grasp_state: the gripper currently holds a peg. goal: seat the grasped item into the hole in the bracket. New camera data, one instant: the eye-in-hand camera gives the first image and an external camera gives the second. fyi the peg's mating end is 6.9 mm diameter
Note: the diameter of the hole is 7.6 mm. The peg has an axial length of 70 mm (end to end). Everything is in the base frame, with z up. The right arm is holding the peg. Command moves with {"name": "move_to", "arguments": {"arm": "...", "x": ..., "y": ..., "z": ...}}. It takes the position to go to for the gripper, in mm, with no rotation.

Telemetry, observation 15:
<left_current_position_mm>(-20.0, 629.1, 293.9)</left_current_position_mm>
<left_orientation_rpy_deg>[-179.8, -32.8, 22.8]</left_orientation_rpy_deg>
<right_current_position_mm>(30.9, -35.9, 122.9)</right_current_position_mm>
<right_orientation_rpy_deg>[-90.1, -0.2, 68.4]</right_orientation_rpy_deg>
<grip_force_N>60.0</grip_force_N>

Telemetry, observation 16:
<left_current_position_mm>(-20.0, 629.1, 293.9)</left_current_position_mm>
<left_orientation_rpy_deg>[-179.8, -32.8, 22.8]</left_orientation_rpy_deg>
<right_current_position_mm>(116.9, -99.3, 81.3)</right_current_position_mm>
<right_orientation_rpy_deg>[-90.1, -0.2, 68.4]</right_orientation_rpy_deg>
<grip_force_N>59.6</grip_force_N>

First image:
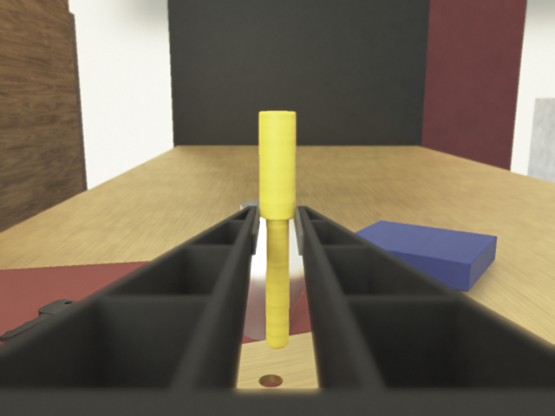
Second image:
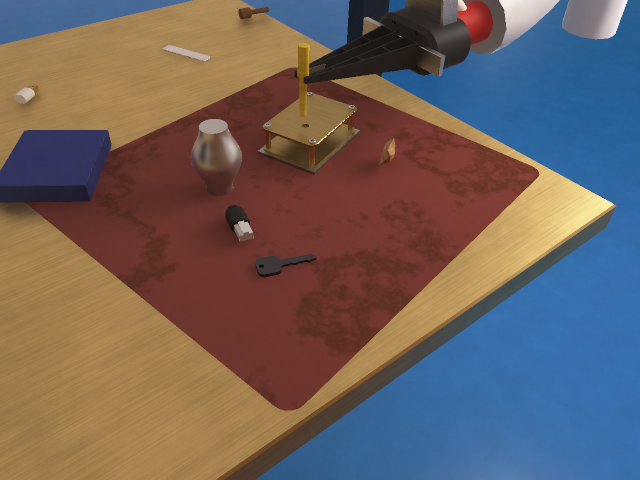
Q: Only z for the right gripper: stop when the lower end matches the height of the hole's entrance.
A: {"name": "move_to", "arguments": {"arm": "right", "x": 116.9, "y": -99.3, "z": 70.5}}

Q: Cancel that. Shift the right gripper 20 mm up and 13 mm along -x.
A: {"name": "move_to", "arguments": {"arm": "right", "x": 103.9, "y": -99.3, "z": 101.3}}

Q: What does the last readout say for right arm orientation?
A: [-90.1, -0.2, 68.4]

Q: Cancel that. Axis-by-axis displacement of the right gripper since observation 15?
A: (86.0, -63.4, -41.6)
